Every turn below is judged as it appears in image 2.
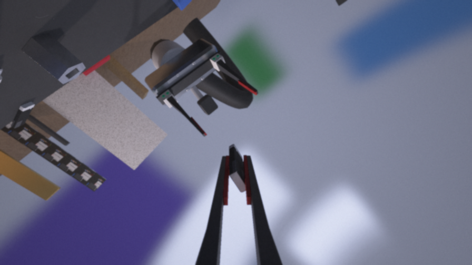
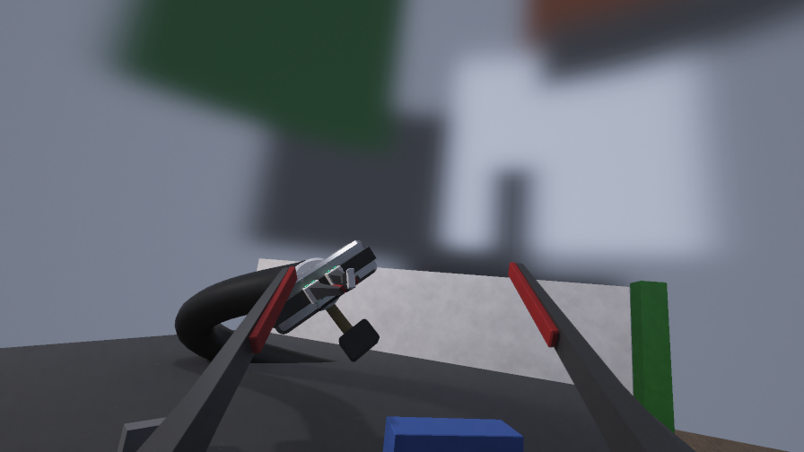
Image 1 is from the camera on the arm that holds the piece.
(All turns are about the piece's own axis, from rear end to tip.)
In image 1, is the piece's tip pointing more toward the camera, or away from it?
Away

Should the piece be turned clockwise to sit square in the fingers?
No
